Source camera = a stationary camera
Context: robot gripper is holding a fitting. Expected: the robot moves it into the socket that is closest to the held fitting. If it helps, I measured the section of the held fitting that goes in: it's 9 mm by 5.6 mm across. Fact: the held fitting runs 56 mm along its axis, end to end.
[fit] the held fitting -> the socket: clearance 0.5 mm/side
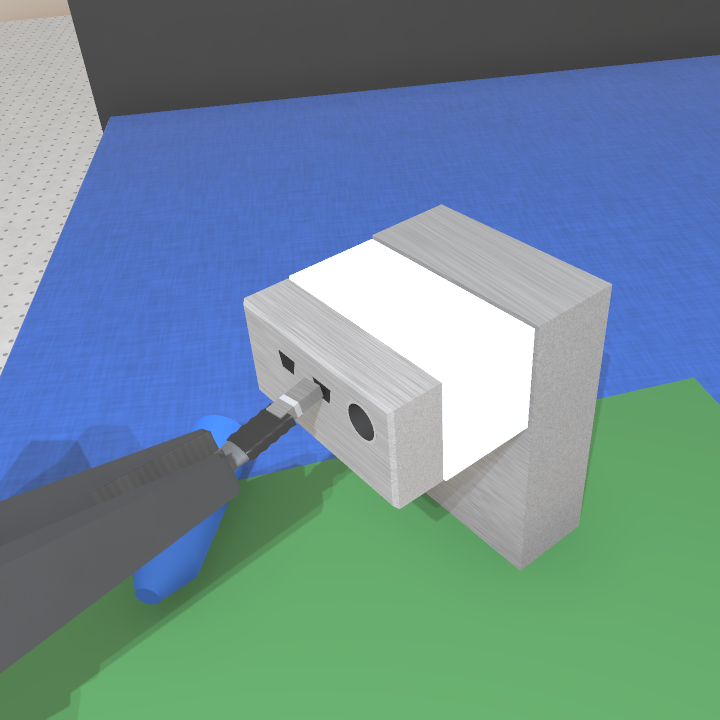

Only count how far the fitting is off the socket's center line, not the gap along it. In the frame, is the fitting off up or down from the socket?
up
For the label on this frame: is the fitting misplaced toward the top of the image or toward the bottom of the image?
Top
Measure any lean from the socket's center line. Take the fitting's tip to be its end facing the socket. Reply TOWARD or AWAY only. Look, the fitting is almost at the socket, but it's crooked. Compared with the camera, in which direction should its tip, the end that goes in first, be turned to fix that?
AWAY
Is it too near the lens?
No
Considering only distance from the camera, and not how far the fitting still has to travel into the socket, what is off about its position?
It is too far from the camera
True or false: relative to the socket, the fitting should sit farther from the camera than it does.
False
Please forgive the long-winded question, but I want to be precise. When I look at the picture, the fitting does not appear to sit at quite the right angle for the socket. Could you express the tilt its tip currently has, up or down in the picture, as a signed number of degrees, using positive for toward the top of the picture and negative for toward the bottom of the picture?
+11°
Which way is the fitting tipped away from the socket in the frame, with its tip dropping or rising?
rising
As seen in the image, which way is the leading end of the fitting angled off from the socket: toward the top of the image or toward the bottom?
top
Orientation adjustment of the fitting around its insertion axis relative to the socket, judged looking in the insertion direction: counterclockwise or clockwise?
clockwise
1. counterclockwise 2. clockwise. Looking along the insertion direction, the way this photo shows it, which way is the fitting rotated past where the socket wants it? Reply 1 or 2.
1
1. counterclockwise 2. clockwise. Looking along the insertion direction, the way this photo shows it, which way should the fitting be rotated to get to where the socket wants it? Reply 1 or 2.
2
